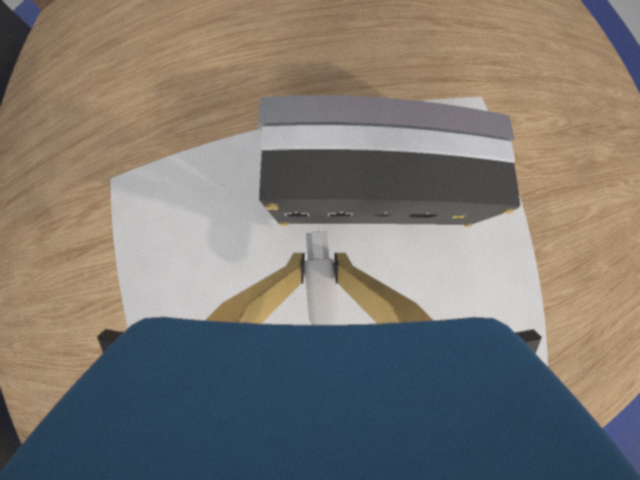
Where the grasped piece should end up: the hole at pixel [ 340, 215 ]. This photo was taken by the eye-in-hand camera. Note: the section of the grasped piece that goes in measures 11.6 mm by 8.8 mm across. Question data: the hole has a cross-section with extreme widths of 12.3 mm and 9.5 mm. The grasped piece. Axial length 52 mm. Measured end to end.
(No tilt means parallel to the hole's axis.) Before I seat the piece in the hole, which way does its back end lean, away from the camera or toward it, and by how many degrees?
Toward the camera, by 7 degrees.
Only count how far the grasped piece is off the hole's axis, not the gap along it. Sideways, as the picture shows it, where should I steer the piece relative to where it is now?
Further right
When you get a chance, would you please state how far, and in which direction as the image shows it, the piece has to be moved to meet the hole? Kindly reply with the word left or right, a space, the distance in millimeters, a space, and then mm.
right 13 mm
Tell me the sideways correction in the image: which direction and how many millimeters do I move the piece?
Right, 13 mm
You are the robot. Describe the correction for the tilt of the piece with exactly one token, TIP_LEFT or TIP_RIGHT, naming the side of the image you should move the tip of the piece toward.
TIP_RIGHT
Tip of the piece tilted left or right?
Left
